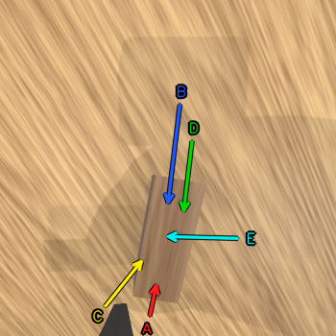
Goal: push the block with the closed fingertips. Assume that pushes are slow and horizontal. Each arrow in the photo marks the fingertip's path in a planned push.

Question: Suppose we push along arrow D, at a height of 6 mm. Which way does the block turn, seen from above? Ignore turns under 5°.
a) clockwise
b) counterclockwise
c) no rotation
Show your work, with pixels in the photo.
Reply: The push goes from (191, 141) to (183, 210).
In the photo, it goes mostly down.
The center of mass is at (164, 237).
The push's line passes right of the center of mass.
Pushing down, right of the center of mass, turns it clockwise.
Answer: a
